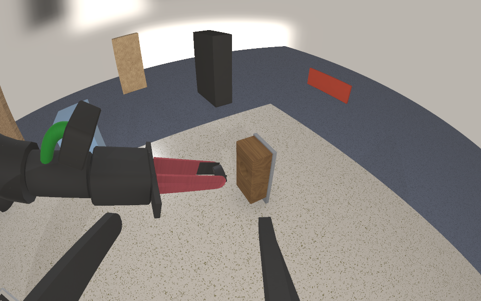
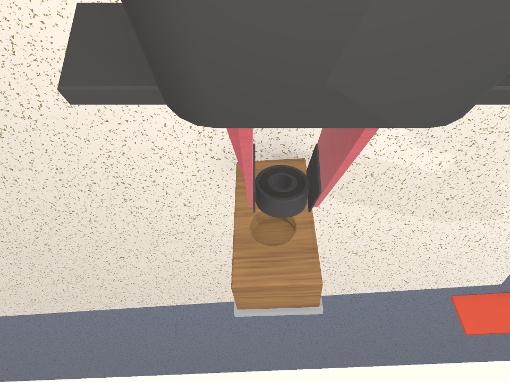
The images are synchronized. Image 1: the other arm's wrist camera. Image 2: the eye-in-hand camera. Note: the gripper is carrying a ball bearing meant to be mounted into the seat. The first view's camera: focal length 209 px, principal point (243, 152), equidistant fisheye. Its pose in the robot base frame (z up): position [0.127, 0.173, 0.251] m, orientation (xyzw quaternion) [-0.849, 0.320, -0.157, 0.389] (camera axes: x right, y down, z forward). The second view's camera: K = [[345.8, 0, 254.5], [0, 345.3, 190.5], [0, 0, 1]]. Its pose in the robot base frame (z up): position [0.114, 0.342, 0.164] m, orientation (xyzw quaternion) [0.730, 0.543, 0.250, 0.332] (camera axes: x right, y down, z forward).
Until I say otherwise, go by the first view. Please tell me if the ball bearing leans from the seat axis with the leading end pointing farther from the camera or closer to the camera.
Closer
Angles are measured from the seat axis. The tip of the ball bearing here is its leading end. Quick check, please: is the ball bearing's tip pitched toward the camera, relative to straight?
Yes
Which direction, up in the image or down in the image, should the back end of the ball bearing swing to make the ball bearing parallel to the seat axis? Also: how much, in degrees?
Up, 0.3°
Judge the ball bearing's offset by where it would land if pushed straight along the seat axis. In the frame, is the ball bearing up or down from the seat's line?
It's up from the line in the frame.
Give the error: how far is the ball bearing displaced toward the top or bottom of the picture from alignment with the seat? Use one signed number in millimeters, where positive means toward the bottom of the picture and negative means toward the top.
-6.4 mm
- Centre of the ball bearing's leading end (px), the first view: (223, 173)
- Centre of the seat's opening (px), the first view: (243, 170)
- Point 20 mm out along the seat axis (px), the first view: (229, 176)
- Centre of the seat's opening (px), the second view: (272, 225)
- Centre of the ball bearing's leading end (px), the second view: (281, 198)
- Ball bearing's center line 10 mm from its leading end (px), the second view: (282, 181)
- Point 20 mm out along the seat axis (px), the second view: (271, 200)
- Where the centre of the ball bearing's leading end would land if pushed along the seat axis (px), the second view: (282, 232)
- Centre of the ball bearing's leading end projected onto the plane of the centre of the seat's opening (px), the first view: (242, 166)
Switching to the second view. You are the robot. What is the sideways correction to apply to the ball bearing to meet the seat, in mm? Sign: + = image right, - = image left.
-4.4 mm
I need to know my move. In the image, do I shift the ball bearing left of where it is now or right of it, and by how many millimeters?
Left of it, 4.4 mm
